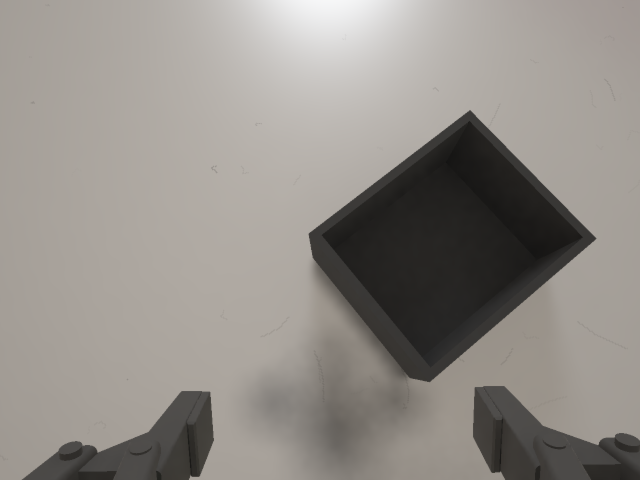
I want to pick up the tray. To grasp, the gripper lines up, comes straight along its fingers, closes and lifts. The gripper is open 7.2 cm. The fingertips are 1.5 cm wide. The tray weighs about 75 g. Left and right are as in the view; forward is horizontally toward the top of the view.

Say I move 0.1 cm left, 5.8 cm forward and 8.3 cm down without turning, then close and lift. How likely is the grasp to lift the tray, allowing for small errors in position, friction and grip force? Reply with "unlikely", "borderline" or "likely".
likely

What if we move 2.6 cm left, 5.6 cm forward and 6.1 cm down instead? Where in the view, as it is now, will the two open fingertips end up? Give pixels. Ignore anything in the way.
(194, 263) and (360, 259)

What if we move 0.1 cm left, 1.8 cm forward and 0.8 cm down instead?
(220, 349) and (458, 344)
